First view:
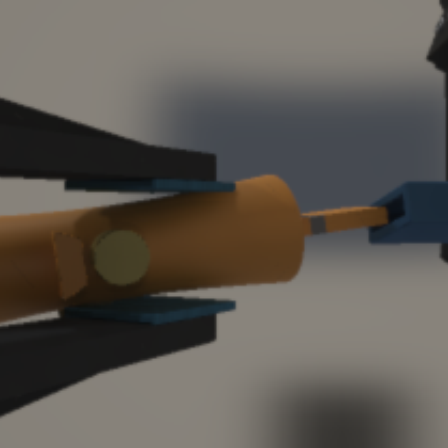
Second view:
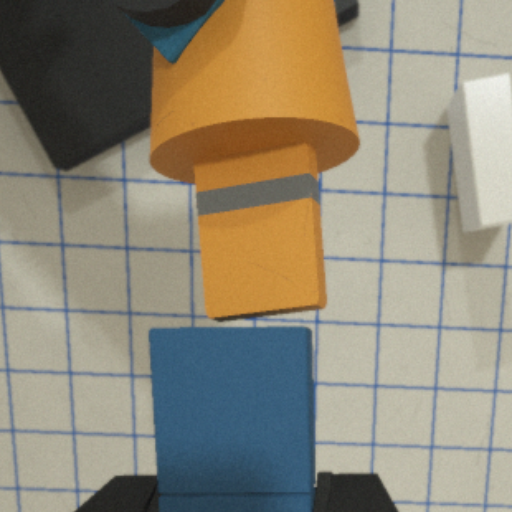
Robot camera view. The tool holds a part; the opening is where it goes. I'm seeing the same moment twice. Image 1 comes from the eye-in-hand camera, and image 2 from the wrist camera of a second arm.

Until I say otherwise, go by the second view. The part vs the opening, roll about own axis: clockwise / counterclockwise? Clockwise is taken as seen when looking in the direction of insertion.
clockwise
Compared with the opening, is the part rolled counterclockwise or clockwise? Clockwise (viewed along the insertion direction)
clockwise
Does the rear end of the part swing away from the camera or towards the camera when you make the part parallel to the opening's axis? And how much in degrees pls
8.9° towards
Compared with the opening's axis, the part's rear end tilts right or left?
left
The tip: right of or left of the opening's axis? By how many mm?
4 mm right
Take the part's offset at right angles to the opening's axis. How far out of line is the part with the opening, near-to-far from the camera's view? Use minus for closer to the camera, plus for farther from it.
-2 mm
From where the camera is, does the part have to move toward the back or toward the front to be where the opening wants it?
back
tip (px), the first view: (368, 214)
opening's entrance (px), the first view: (386, 214)
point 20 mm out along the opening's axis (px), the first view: (288, 214)
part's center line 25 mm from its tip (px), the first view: (252, 231)
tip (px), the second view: (266, 313)
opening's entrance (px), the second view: (232, 327)
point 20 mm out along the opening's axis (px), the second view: (226, 167)
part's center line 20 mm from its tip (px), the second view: (254, 158)
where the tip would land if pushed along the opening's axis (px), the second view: (267, 327)
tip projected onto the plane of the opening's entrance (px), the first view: (376, 214)
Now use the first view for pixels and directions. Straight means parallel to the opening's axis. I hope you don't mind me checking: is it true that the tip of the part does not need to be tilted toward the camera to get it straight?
No
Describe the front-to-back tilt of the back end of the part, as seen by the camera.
Leaning toward the camera
